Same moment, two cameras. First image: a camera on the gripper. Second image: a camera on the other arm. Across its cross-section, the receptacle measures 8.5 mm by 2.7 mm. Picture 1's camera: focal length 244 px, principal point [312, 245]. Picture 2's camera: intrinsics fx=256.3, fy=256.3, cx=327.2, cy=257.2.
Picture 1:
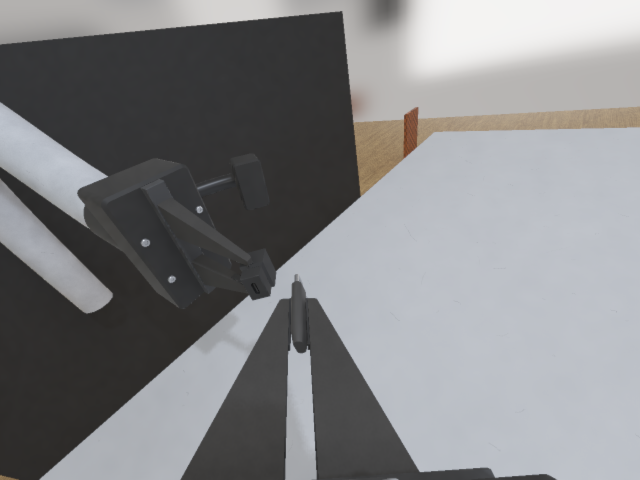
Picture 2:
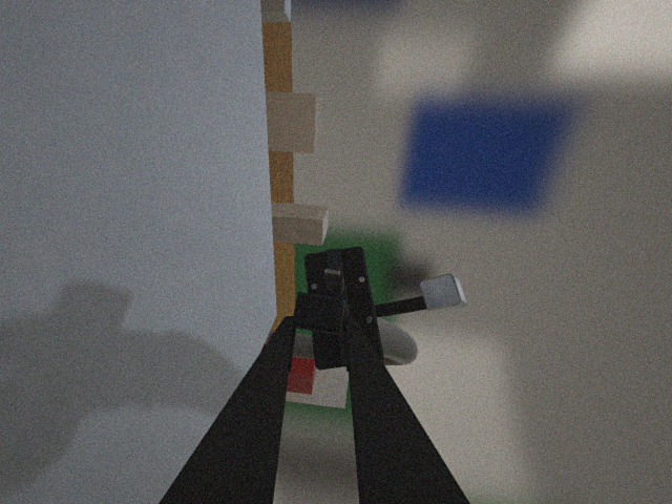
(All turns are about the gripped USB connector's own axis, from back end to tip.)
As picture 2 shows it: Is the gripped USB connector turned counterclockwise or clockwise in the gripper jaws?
clockwise
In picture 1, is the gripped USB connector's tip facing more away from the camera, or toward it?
away
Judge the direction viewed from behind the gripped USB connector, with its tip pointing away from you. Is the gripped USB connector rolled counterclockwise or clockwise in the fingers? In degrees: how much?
counterclockwise, 19°
